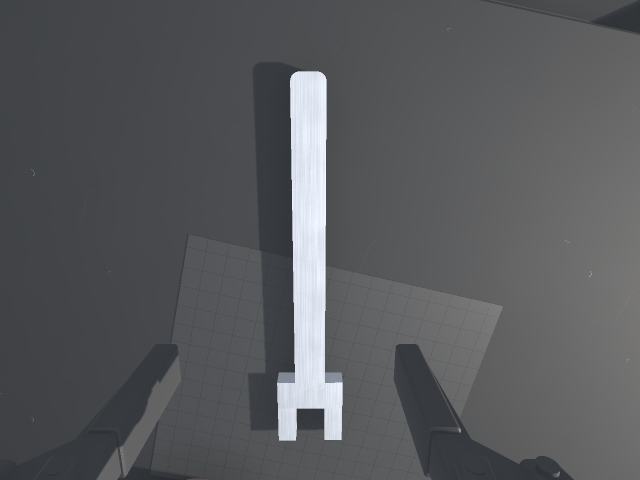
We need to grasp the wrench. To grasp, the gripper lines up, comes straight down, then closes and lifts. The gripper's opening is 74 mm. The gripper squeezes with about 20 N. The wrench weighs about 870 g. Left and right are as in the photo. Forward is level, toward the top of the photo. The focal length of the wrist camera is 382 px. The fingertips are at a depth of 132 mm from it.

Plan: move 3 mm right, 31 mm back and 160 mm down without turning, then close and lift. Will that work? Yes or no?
Yes
